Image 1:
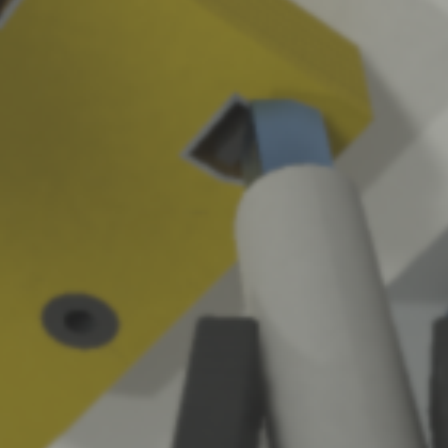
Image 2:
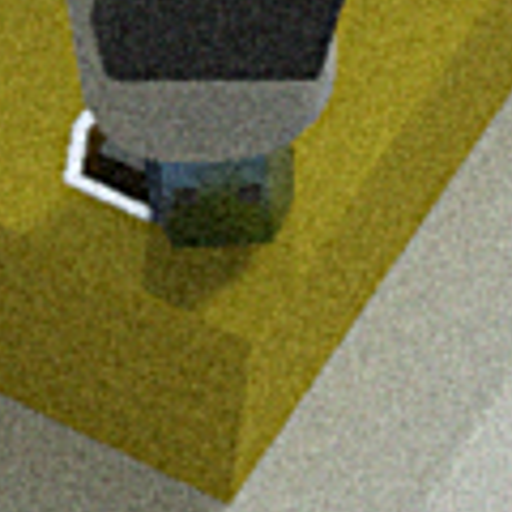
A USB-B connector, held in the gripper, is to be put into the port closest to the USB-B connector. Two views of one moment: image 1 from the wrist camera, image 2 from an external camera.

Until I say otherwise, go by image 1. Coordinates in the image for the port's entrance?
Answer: (241, 146)
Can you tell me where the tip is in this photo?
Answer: (280, 127)
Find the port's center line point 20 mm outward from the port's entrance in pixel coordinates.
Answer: (243, 271)
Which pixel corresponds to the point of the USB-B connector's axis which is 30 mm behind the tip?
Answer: (328, 365)
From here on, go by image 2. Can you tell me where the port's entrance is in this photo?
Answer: (158, 151)
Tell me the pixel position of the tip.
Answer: (222, 192)
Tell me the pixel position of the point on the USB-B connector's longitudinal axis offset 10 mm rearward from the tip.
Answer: (210, 95)
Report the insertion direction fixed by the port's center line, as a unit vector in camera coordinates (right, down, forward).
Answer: [-0.01, 0.58, 0.82]
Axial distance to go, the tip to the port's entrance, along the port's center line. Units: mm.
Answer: 0.9 mm
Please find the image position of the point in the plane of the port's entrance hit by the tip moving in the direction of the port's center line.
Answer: (221, 203)
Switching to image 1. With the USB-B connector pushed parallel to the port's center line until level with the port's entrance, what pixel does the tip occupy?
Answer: (279, 122)
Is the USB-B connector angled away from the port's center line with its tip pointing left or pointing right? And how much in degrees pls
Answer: left, 5°
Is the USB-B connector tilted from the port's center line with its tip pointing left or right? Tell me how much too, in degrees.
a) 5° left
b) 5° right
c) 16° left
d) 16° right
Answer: a
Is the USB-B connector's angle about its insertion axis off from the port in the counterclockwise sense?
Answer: Yes.
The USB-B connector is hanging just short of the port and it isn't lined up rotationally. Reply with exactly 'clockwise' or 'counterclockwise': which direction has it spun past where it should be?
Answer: counterclockwise
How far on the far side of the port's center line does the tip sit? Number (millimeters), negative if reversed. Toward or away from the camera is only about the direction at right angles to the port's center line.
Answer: -2.8
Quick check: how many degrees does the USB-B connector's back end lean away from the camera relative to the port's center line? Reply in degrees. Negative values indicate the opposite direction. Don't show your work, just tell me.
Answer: +9
